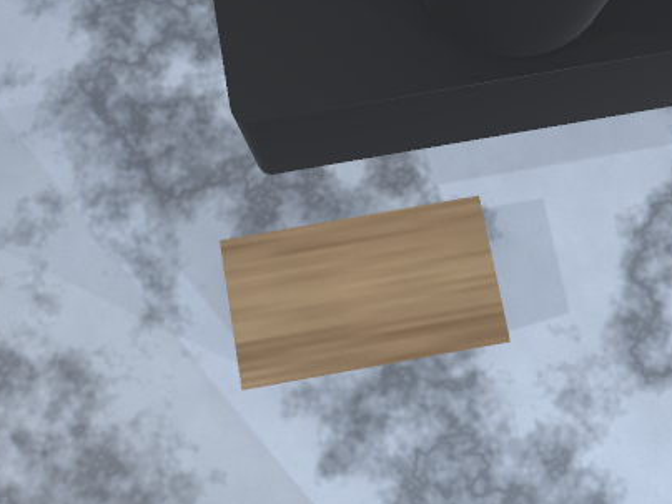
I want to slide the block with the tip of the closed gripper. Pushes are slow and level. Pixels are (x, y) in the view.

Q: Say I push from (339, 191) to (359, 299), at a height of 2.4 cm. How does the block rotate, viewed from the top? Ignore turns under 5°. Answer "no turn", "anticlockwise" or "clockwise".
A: no turn
